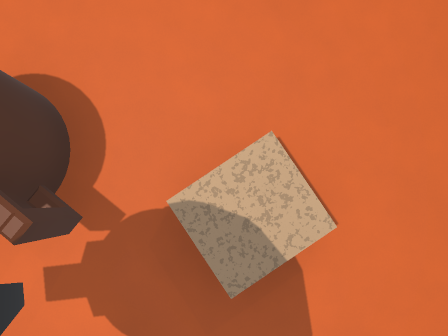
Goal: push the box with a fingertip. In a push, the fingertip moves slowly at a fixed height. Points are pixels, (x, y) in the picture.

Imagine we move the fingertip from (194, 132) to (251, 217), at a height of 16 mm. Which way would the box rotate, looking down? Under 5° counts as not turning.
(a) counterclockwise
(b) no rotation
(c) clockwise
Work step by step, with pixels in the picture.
In the picture, it goes mostly down.
The center of mass is at (249, 213).
The push's line passes through the center of mass.
Pushing down, through the center of mass, slides it with almost no turn.
Answer: b
